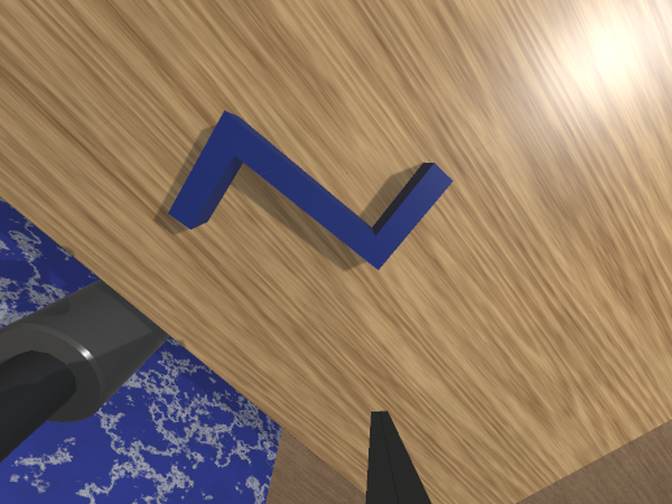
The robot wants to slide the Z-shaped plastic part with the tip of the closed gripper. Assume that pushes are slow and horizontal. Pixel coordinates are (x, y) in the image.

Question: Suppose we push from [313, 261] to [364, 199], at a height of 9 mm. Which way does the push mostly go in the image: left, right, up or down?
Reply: up

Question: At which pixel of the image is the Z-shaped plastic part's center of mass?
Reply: [310, 195]

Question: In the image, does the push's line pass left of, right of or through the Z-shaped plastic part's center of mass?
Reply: Right of it

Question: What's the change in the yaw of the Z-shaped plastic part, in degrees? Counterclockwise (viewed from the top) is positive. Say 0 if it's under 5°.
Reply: 26
